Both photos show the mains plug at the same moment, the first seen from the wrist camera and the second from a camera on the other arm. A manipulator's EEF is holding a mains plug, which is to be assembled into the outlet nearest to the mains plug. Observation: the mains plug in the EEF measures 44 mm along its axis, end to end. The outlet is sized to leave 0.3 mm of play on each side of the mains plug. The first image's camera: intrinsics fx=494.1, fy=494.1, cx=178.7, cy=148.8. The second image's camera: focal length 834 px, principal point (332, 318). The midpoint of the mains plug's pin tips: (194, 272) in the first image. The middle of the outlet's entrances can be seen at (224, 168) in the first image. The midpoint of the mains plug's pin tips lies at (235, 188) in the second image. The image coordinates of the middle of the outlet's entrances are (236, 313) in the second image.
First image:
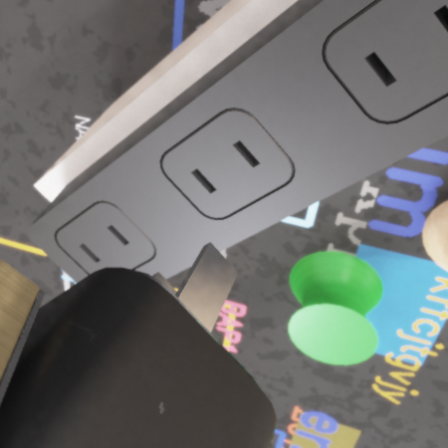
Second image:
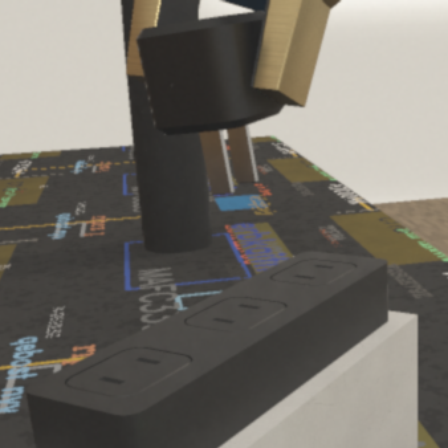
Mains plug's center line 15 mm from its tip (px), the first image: (152, 346)
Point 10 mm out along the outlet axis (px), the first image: (213, 194)
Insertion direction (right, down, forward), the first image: [0.30, -0.50, 0.81]
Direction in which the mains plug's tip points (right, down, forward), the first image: [0.40, -0.46, 0.79]
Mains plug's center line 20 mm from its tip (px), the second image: (221, 113)
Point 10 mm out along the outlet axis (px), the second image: (233, 279)
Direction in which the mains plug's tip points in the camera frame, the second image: [0.14, 0.93, 0.34]
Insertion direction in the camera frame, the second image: [0.04, 0.94, 0.34]
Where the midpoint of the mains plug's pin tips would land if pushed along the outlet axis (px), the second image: (244, 309)
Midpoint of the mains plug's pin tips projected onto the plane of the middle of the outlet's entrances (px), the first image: (238, 159)
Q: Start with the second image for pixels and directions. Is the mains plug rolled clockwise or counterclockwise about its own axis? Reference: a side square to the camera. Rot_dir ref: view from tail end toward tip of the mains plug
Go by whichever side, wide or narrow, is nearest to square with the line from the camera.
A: Clockwise
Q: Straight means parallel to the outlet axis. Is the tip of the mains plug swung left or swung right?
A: It's swung right.
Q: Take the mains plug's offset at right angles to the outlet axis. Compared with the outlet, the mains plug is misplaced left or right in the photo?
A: Right
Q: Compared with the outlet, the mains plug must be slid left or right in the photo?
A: Left
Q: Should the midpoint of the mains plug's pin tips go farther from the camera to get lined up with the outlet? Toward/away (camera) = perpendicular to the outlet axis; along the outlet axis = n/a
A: No
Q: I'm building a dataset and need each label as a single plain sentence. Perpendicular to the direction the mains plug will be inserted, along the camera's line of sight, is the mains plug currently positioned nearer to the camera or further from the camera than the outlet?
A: It is positioned further from the camera.
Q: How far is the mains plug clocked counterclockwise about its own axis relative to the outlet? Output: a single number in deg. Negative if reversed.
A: +3
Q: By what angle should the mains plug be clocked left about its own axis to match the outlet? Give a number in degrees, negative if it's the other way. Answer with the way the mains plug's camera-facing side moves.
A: +3
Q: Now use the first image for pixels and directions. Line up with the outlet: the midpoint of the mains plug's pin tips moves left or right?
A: Left
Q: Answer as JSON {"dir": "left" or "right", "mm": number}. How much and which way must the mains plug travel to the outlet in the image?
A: {"dir": "left", "mm": 2.1}
